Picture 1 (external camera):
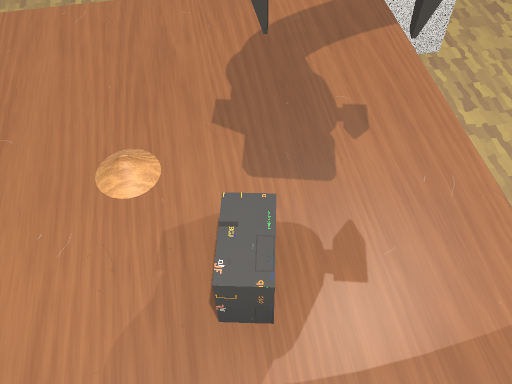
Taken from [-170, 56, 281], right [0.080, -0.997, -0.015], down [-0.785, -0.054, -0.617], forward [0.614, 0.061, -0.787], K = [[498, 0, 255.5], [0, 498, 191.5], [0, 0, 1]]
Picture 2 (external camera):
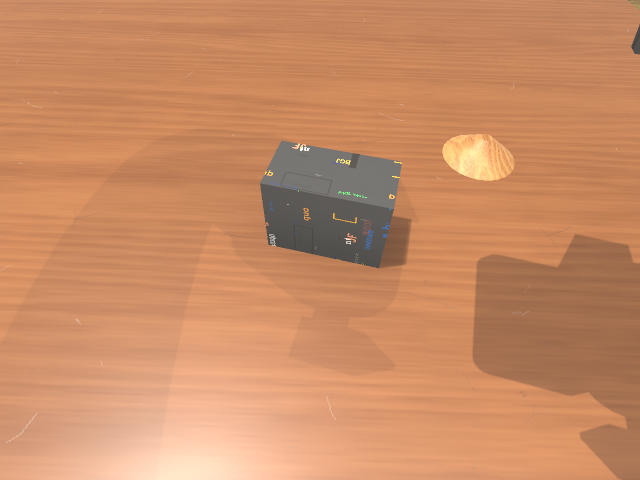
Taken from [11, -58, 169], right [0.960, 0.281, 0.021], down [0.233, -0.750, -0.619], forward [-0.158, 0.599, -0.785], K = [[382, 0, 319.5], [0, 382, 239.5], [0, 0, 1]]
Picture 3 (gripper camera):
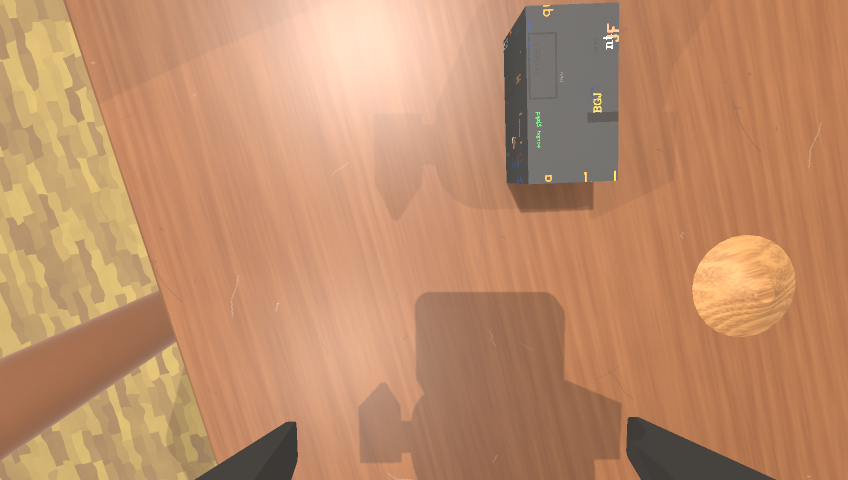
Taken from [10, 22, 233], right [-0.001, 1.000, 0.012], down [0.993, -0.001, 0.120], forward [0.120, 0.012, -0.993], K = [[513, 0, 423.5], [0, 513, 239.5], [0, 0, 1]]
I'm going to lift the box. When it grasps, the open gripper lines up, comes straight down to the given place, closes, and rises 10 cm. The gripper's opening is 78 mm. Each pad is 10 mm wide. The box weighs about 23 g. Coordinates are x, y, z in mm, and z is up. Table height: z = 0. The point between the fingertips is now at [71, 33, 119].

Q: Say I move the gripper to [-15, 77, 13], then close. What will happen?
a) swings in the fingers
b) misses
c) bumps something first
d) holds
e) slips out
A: d

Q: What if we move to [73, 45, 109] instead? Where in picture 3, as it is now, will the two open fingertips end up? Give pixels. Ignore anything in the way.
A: [353, 425] and [657, 421]

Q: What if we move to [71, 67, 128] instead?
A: [447, 461] and [802, 455]
